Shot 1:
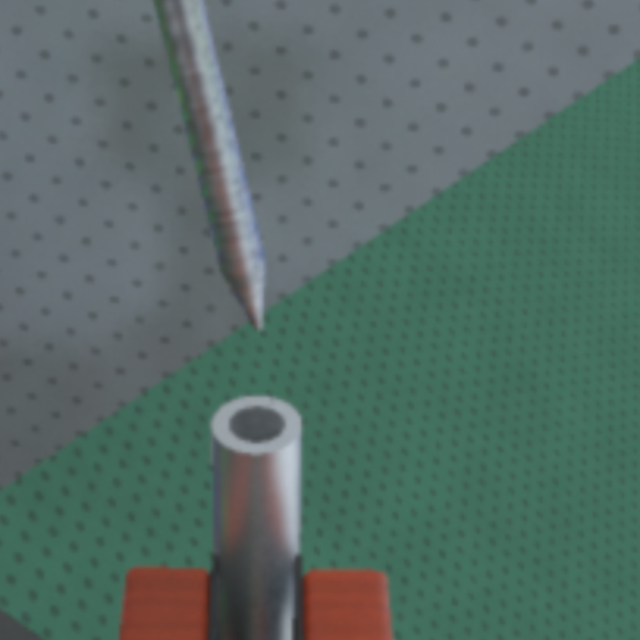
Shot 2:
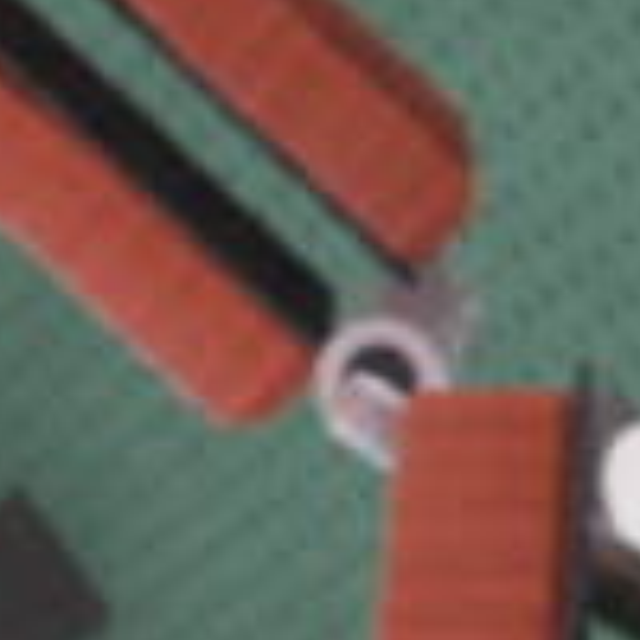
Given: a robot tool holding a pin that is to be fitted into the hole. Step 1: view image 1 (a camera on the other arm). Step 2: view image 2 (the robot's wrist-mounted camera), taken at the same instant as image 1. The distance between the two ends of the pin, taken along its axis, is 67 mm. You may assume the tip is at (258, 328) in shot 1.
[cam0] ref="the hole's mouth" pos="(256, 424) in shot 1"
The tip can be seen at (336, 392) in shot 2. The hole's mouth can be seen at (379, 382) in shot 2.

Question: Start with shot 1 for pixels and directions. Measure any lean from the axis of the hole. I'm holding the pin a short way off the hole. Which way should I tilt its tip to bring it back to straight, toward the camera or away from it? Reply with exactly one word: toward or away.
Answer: away

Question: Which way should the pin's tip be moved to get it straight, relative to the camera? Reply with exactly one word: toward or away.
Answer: away
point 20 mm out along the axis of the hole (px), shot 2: (346, 450)
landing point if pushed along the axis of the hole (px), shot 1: (258, 439)
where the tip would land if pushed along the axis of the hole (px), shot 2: (353, 361)

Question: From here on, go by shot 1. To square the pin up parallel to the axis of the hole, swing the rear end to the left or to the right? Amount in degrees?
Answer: 12 degrees right

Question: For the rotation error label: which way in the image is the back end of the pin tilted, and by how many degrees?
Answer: Left, 12°
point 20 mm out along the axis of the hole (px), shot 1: (256, 199)

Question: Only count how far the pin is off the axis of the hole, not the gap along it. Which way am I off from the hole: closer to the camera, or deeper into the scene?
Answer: Closer to the camera.
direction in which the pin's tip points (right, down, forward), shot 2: [-0.31, 0.01, 0.95]
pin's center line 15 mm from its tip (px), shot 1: (210, 131)
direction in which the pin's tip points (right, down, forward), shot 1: [0.21, 0.92, 0.33]
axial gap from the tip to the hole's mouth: 10 mm

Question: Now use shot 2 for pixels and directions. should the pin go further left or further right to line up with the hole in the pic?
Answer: further right

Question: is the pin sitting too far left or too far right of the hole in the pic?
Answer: too far left
